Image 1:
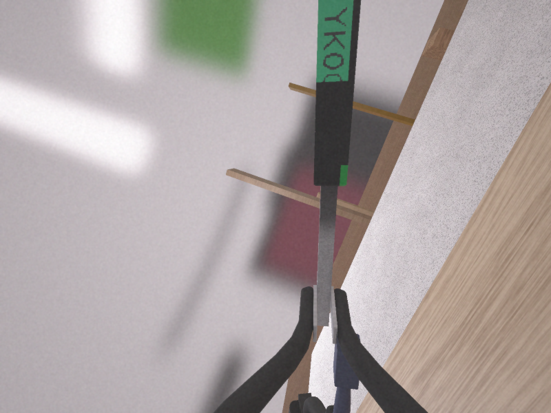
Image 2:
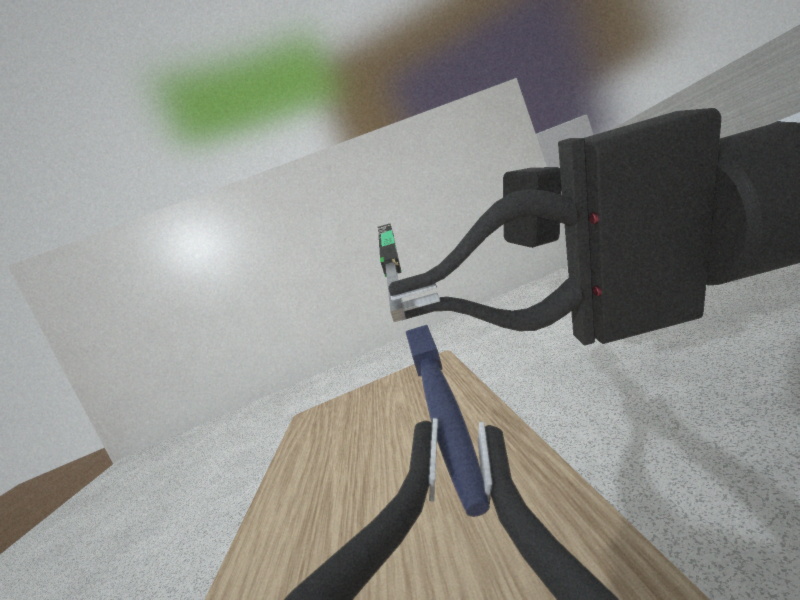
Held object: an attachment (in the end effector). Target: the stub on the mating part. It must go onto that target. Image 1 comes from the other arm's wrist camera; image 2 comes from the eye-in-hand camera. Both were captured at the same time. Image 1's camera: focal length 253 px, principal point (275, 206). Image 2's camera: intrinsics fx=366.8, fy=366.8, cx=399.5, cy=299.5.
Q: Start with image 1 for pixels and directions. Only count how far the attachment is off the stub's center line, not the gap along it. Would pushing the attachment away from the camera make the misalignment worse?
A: No

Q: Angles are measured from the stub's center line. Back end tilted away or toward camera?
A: toward

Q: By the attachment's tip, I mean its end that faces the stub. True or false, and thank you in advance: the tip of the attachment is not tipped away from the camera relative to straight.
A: False

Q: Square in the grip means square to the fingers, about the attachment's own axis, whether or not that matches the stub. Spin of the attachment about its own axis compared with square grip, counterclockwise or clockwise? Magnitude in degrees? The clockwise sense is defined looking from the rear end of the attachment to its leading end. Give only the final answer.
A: counterclockwise, 14°

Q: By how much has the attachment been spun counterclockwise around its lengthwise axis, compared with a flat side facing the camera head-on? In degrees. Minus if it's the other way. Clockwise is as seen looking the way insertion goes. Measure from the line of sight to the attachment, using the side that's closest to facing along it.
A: -11
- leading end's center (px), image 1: (348, 341)
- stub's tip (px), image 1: (322, 320)
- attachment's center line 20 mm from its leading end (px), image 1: (345, 376)
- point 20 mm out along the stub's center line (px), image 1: (320, 352)
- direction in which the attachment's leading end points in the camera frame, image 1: [-0.02, -0.94, -0.34]
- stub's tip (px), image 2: (398, 315)
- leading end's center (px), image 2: (418, 337)
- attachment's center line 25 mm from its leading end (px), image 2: (430, 369)
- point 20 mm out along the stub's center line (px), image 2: (401, 338)
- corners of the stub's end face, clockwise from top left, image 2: (390, 311), (402, 308), (405, 319), (393, 322)
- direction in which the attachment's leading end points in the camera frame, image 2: [-0.12, -0.39, 0.91]
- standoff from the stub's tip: 3.8 mm
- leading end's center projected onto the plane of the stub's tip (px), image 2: (417, 332)
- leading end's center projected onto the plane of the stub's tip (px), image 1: (349, 335)
